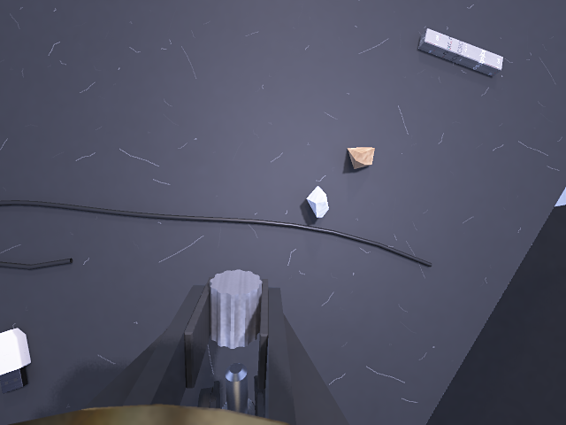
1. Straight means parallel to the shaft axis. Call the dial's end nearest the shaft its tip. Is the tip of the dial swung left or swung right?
It's swung left.
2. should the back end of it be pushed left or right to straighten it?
left
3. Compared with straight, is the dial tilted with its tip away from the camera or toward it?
It's tilted with its tip toward the camera.
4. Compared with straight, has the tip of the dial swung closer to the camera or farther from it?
closer
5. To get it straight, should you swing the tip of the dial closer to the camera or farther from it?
farther
